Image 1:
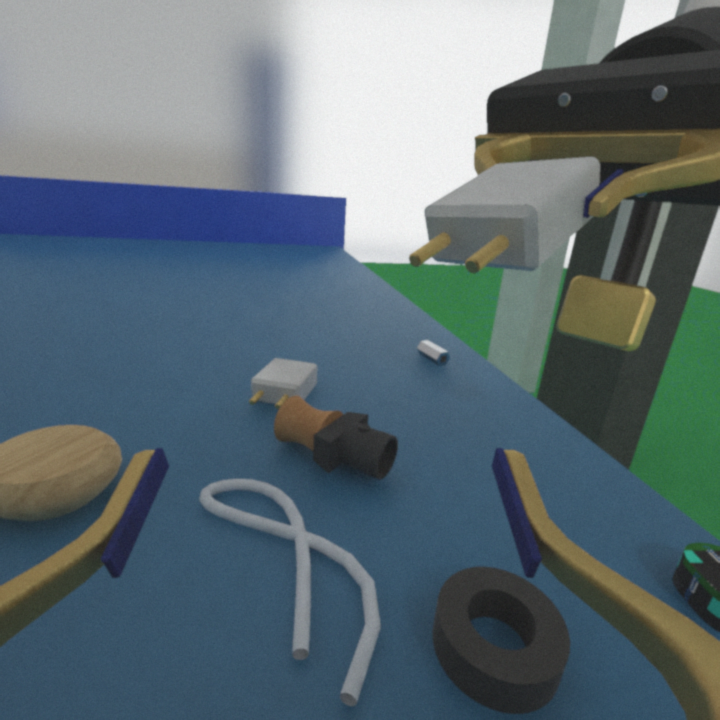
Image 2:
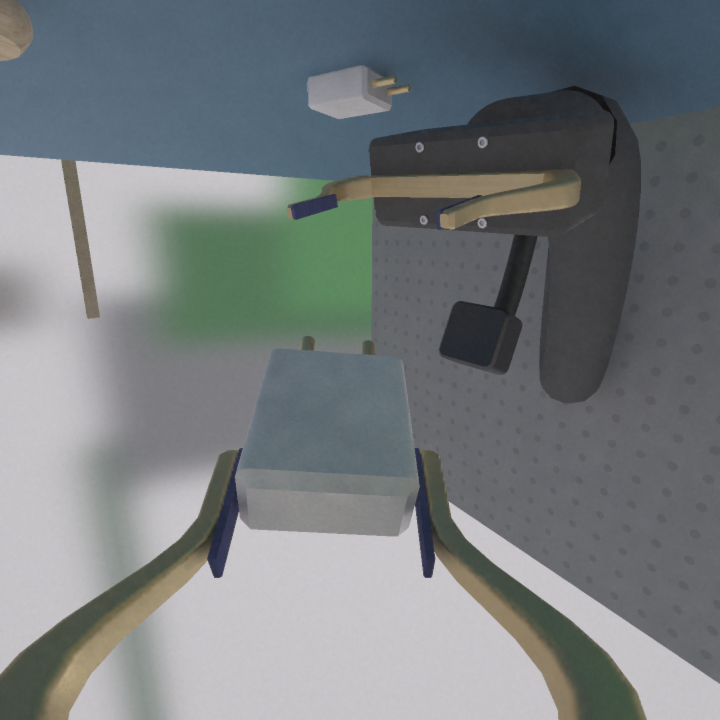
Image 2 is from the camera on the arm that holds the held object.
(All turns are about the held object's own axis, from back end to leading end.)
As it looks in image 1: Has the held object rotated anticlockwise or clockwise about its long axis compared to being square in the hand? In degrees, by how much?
Anticlockwise, 5 deg

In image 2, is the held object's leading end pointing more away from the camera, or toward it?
Away

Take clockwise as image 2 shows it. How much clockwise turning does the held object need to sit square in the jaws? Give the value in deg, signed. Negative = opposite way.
-5
